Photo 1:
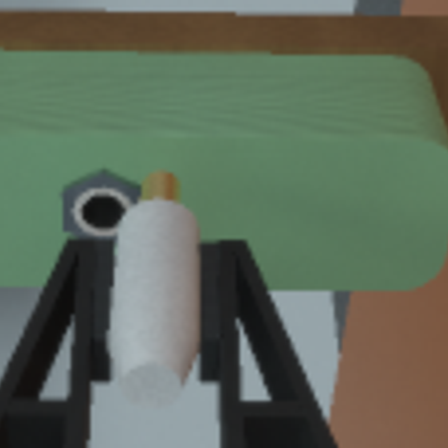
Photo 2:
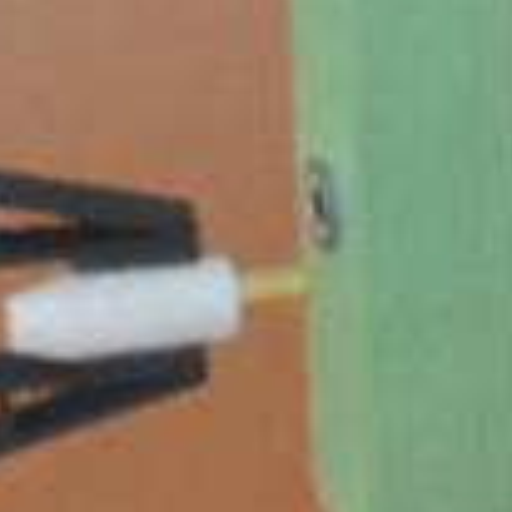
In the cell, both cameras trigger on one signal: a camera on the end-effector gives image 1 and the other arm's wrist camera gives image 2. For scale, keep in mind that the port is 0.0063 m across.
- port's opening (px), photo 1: (103, 212)
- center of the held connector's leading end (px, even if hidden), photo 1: (161, 184)
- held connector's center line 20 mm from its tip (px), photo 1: (157, 276)
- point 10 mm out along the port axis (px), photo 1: (100, 255)
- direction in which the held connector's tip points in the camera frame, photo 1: [0.02, -0.59, 0.81]
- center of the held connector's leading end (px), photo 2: (309, 286)
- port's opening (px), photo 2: (319, 205)
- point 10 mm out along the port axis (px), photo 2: (246, 216)
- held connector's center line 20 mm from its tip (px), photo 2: (160, 305)
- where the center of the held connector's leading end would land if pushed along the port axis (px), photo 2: (338, 282)
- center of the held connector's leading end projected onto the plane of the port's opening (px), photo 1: (161, 168)
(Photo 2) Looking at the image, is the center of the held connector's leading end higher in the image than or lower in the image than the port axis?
lower
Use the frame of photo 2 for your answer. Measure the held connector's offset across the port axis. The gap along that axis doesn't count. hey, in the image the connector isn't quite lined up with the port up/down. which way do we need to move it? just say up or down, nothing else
up
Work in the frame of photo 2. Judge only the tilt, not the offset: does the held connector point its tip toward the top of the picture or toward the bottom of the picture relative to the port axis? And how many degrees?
down, 1.3 deg
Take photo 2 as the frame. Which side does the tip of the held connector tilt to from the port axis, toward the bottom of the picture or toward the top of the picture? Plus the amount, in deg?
down, 1.3 deg
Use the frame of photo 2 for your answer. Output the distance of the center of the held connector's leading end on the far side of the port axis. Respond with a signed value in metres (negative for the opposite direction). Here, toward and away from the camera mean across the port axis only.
-0.004
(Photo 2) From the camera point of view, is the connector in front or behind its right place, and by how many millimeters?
In front, 4 mm
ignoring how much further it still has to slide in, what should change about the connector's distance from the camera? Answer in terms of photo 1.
make it farther
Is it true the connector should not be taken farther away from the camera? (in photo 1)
No
